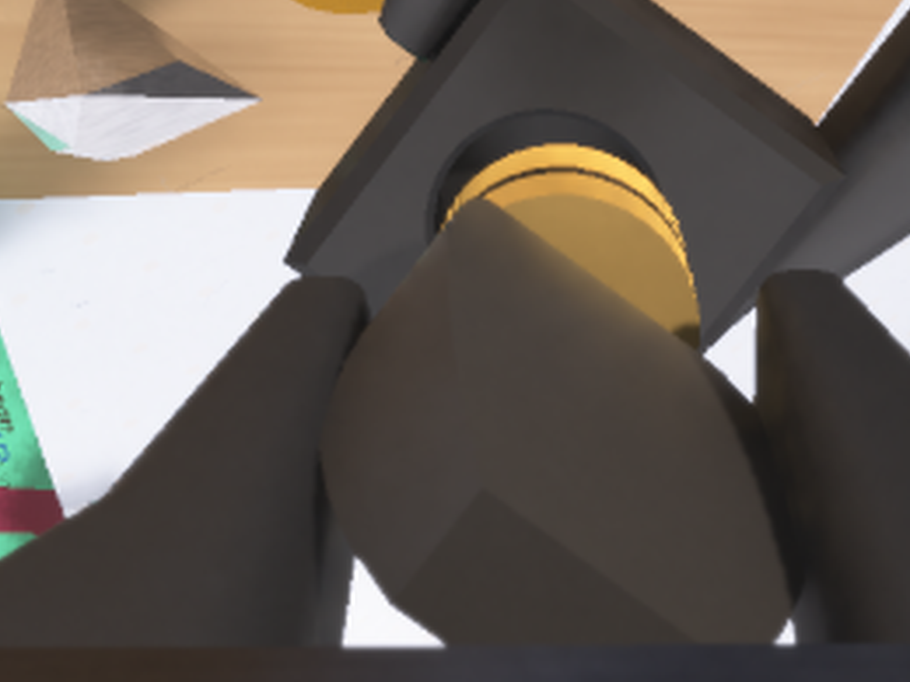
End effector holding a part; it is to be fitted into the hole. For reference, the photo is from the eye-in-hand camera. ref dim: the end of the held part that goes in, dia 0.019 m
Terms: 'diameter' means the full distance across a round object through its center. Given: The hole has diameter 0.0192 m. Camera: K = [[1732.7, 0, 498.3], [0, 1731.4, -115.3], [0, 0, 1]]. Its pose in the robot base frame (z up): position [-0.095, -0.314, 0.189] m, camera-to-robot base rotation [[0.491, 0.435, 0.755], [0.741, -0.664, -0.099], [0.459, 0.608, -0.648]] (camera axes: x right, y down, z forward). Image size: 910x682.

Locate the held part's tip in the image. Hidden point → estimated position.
[560, 262]
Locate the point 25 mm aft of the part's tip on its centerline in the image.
[562, 396]
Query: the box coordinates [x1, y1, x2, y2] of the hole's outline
[433, 117, 658, 335]
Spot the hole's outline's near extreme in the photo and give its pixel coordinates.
[545, 117]
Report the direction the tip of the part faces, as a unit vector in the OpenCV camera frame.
[0.03, -0.11, 0.99]
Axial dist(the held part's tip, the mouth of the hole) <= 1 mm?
no
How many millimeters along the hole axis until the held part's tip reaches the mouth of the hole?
15.5 mm
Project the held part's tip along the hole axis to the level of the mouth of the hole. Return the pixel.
[559, 202]
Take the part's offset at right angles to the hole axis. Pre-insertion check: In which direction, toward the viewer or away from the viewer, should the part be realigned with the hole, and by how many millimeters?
Away from the viewer, 2.2 mm
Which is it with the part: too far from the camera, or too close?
Too close to the camera, 2.2 mm.
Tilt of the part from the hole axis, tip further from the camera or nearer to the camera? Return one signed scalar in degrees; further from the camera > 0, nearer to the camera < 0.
0
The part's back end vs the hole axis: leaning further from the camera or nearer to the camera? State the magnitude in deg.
0°
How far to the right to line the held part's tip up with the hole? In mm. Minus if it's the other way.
-1.1
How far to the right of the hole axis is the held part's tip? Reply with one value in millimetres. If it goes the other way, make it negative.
1.1
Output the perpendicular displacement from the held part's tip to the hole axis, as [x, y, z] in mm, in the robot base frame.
[0.6, -2.3, 0.6]
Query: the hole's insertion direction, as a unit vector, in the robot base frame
[0.71, 0.00, -0.70]
